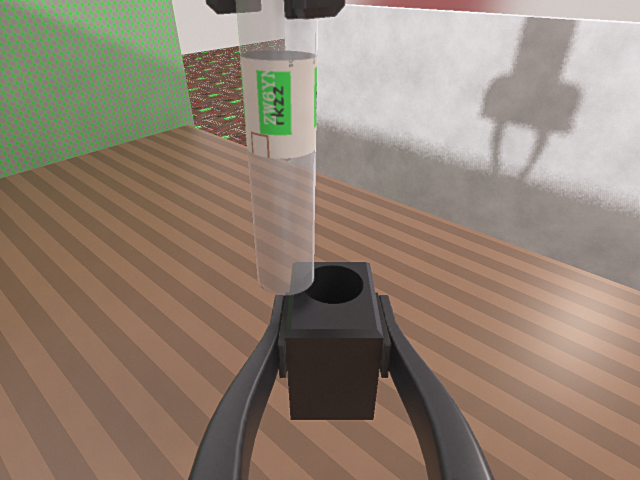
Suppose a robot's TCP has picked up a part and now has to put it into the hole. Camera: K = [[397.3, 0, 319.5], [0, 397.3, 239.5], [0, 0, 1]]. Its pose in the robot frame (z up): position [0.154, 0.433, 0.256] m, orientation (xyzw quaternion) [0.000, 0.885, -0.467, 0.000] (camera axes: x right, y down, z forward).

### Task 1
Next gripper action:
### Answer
Shift the part 16.0 mm to the right and 1.1 mm away from the viewer. Then push it straight in.
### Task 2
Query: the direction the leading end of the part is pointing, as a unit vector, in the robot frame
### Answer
[0.02, 0.05, -1.00]
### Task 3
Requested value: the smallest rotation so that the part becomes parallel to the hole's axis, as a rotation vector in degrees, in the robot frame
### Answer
[-1, 1, 0]
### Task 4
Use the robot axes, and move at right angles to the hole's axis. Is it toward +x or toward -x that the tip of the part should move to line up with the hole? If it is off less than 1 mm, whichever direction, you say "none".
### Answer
-x
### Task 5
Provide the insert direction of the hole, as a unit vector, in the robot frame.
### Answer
[0.00, 0.03, -1.00]
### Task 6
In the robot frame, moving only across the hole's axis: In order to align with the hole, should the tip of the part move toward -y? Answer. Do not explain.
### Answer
Yes
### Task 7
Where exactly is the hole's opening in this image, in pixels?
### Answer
(332, 283)
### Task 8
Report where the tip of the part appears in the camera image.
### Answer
(285, 279)
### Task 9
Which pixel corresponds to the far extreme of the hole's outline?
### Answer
(331, 265)
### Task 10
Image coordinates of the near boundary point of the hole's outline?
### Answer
(334, 304)
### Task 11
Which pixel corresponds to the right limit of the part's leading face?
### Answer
(311, 279)
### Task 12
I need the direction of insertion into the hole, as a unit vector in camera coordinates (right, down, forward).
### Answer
[0.00, 0.84, 0.54]
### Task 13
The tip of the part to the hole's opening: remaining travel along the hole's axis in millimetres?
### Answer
2.9 mm
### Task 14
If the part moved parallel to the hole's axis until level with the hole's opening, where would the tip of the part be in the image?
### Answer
(286, 286)
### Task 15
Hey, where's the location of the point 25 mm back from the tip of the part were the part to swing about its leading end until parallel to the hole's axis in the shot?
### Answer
(282, 214)
